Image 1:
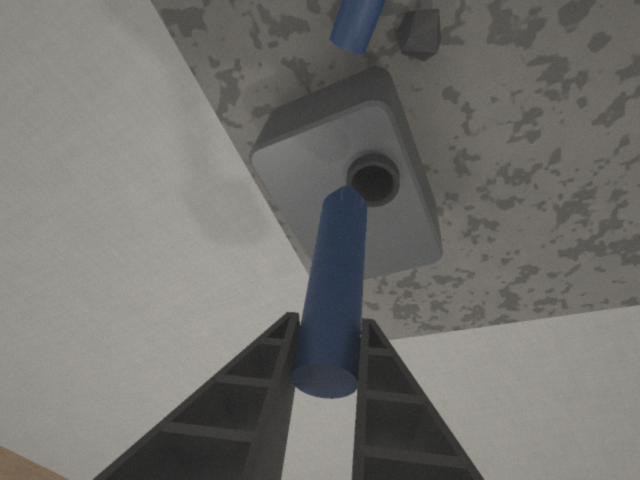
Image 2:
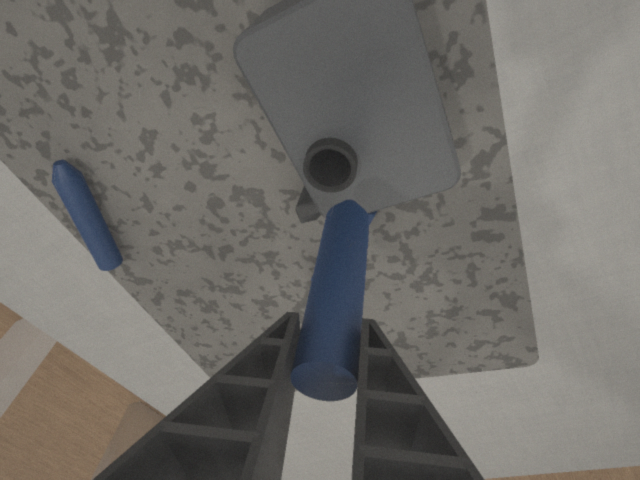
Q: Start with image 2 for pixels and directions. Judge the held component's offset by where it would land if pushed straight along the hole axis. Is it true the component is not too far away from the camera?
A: No
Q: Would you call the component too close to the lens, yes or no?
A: No
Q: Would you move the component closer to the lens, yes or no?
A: Yes
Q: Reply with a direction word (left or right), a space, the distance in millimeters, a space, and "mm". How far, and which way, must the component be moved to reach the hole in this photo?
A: left 11.4 mm
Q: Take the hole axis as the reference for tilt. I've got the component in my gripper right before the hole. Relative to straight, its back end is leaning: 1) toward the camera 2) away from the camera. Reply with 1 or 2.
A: 1
